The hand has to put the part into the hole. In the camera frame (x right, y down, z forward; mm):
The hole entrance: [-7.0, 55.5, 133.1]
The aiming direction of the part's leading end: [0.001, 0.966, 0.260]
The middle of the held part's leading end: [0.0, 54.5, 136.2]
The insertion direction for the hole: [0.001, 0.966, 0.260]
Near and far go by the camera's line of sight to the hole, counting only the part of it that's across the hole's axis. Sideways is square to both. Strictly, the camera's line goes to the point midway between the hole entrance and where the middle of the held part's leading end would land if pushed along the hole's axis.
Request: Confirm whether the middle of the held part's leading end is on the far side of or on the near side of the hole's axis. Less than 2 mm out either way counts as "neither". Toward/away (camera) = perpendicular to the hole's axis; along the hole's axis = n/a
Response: Far side
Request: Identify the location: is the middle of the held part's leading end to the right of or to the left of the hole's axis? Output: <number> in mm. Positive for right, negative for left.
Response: 7.2
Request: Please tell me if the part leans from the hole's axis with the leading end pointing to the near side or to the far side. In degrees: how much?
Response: 0°
